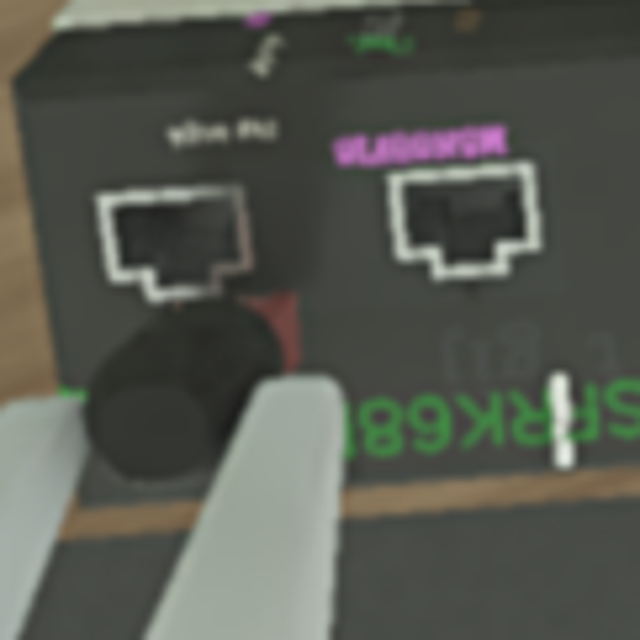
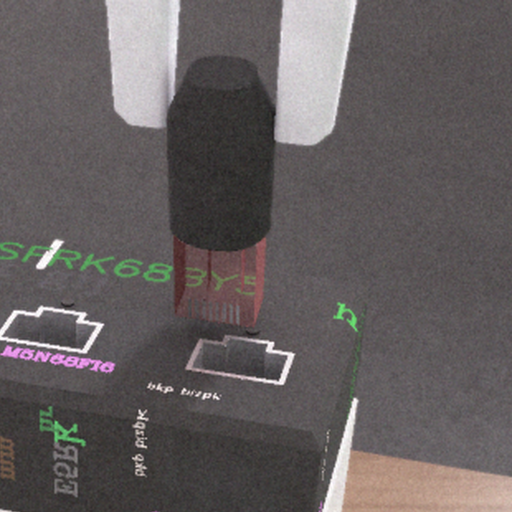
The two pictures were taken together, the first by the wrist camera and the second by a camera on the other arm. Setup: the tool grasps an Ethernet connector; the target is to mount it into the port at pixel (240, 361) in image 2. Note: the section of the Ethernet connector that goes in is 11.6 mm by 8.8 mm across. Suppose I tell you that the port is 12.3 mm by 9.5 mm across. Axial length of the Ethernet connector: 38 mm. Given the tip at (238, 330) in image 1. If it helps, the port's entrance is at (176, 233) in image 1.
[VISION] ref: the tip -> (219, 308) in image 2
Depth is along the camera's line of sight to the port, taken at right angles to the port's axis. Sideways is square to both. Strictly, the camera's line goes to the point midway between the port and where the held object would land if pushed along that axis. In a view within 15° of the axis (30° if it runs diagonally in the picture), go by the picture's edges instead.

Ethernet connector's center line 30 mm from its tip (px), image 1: (174, 407)
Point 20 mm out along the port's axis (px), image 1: (133, 317)
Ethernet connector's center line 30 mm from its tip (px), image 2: (221, 129)
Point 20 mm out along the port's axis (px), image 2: (250, 230)
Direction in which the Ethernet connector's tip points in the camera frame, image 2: [0.06, 0.66, 0.75]
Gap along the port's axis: 3 mm
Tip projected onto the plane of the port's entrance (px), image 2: (218, 323)
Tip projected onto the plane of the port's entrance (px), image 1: (242, 319)

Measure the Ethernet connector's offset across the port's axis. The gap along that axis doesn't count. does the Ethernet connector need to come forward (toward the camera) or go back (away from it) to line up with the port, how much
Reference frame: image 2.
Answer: forward, 10 mm

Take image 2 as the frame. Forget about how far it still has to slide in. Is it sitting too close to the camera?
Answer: No

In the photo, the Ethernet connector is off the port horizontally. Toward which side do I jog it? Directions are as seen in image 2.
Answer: The right side

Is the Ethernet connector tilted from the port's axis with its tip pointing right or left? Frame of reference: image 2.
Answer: Right

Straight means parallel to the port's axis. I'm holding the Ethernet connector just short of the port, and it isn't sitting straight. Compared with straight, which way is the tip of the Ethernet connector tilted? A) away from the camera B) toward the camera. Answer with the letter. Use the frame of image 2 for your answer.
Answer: A
